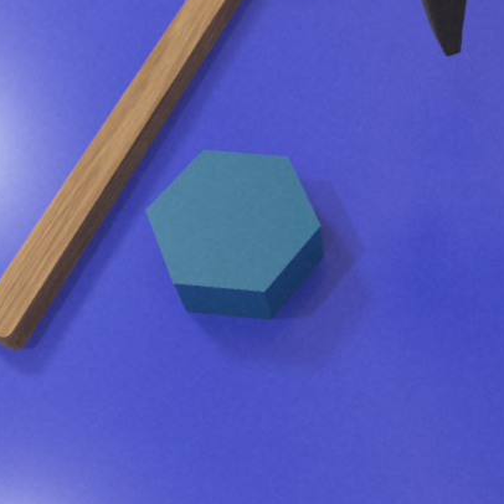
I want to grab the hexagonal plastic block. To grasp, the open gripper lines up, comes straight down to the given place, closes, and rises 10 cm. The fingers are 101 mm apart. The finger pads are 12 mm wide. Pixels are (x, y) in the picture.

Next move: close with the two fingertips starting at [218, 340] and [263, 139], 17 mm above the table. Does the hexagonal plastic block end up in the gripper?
Yes
